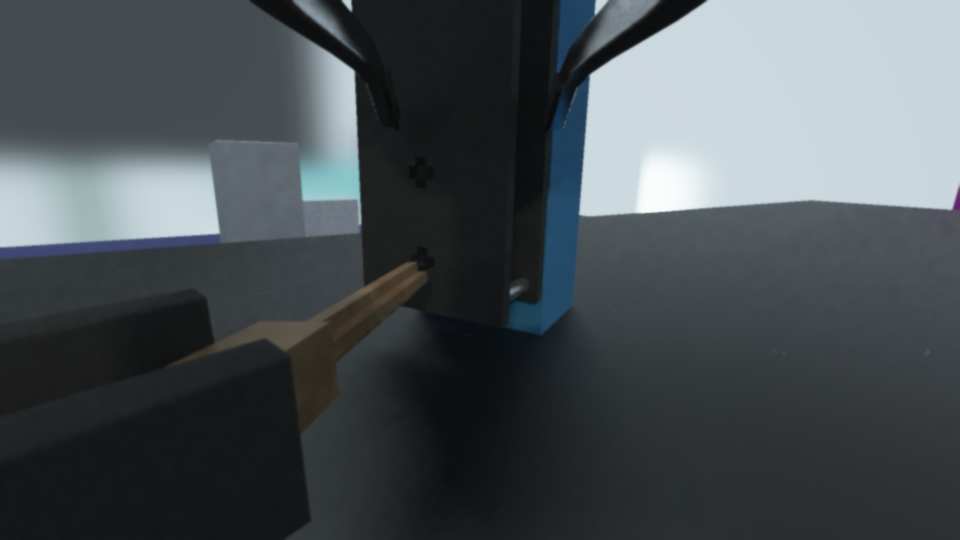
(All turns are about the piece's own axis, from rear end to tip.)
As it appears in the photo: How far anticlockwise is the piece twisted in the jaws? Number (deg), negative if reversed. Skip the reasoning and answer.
6
